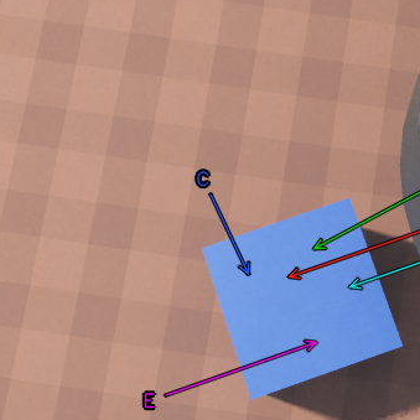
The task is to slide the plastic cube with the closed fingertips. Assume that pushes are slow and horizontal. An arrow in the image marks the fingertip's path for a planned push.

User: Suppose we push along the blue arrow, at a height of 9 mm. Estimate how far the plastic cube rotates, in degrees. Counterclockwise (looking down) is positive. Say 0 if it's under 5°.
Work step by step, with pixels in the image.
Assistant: The push goes from (210, 194) to (248, 273).
In the image, it goes mostly down.
The center of mass is at (302, 301).
The push's line passes left of the center of mass.
Pushing down, left of the center of mass, turns it counterclockwise.
Answer: 9
